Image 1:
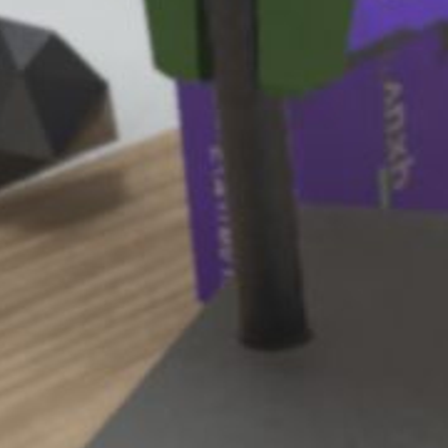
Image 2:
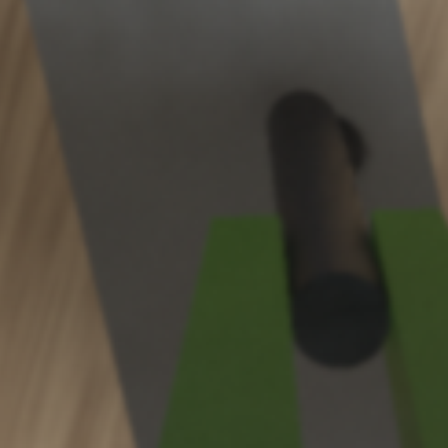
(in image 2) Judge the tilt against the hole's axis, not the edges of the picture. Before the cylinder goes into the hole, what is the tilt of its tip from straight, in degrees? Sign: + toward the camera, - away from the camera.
-4°

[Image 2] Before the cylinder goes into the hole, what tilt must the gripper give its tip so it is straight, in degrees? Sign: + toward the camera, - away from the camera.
+4°

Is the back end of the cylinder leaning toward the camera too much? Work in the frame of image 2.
Yes

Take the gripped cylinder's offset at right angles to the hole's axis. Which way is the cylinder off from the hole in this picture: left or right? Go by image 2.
left

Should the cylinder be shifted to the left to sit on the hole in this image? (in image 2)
No

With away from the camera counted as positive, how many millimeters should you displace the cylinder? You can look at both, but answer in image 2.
6 mm

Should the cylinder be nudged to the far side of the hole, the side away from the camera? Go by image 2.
Yes
